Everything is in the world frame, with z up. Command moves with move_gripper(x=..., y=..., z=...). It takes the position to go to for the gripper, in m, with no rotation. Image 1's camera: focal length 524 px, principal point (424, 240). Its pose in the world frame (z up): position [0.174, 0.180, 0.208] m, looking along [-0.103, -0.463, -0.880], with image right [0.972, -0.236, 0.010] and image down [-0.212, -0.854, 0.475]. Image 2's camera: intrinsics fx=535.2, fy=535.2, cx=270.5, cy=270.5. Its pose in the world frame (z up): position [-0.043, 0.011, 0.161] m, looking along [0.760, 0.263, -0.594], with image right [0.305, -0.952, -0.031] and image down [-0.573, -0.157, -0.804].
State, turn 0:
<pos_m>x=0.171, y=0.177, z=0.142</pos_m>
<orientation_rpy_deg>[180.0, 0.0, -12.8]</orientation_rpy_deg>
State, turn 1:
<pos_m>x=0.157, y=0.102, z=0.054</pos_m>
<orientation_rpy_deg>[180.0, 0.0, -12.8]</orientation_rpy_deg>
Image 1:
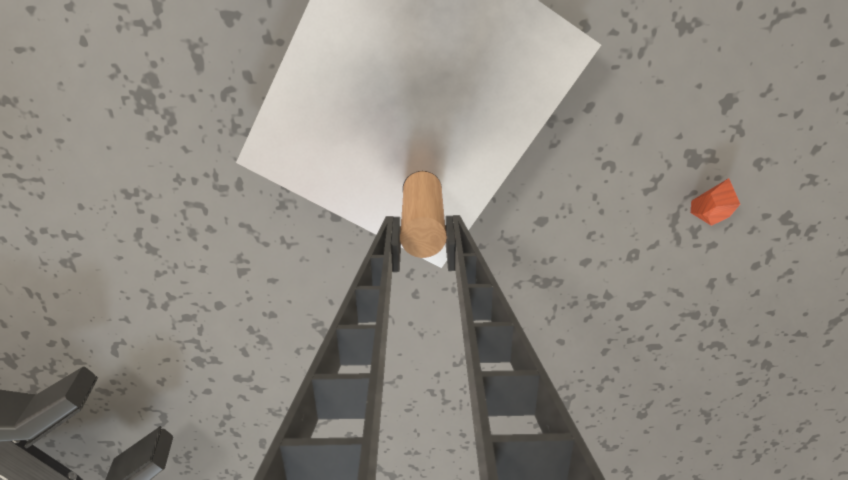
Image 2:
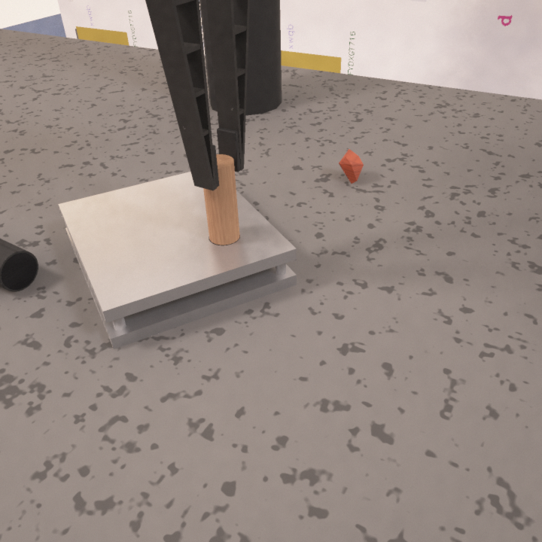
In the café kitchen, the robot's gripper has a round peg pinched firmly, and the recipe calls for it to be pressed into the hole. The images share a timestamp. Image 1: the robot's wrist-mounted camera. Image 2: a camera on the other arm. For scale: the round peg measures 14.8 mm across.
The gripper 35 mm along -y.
move_gripper(x=0.157, y=0.067, z=0.054)
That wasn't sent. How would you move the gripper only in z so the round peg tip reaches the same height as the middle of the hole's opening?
move_gripper(x=0.157, y=0.102, z=0.054)
